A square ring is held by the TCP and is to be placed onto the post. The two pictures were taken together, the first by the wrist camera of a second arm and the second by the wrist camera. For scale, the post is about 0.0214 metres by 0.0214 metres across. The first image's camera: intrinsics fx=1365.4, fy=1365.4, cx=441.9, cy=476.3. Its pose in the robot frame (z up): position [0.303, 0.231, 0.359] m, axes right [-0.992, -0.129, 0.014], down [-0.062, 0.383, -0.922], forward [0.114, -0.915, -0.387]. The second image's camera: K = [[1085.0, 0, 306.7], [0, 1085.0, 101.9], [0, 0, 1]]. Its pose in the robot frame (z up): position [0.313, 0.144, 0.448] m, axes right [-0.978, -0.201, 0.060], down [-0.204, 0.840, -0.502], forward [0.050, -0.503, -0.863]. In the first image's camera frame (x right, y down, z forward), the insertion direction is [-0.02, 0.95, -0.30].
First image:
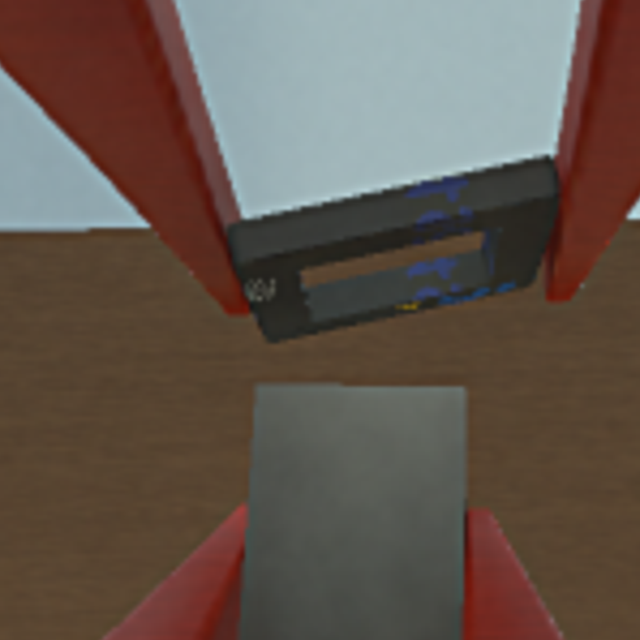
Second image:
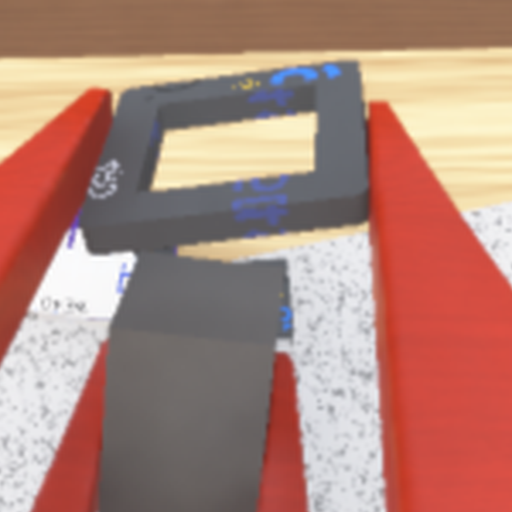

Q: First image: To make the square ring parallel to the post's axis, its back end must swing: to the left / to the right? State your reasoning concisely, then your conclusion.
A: Leading end at [401, 277]
10 mm back along its center line: [381, 195]
If it were straight, that would be at [403, 200]
The difference has a component of 22.3 px to the left
At about 8.62 px/mm, that's 22.3 / 8.62 = 2.6 mm
Its back end leans asin(2.6 / 10) = 15° that way, so its leading end points to the right
Final answer: right
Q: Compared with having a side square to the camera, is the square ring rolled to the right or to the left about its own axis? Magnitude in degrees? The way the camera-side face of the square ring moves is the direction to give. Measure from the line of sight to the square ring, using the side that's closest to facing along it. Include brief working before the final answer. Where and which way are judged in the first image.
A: Across its leading end, its midline runs from [251, 310] to [548, 245]
Square to the camera, that would run from [252, 312] to [549, 242]
So it's rolled about 4° to the right
Final answer: right, 4°
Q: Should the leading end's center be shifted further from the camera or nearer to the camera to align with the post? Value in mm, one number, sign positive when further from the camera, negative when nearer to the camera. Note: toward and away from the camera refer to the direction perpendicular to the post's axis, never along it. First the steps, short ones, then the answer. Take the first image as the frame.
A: The first image: leading end at [401, 277], post at [368, 422]
The second image: leading end at [237, 164], post at [202, 295]
Let g be the gap along the axis, d the offset away from the first image's camera, and s the offset to the right in the first image
s ≈ 3.0 mm
In the first image it looks 16.7 mm out along the axis: 0.94 g - 0.34 d = 16.7
In the second image it looks 17.4 mm out along the axis: 0.87 g + 0.49 d - 0.01 s = 17.4
Solving: g = 18.7 mm, d = 2.5 mm
Final answer: -2.5
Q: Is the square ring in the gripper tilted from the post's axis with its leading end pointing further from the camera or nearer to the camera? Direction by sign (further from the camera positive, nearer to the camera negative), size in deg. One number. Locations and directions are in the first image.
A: 10
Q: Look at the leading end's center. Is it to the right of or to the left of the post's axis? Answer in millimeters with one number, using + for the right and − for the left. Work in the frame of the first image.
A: 3.0
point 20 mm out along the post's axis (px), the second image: [214, 159]
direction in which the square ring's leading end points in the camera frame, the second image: [0.15, 0.86, 0.48]
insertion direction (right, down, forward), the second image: [-0.11, 0.94, 0.33]
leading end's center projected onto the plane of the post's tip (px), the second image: [225, 287]
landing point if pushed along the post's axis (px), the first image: [395, 431]
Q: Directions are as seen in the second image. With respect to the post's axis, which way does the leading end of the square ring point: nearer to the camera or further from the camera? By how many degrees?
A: further, 9°
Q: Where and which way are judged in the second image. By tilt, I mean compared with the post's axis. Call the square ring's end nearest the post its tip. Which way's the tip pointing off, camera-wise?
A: Away from the camera.
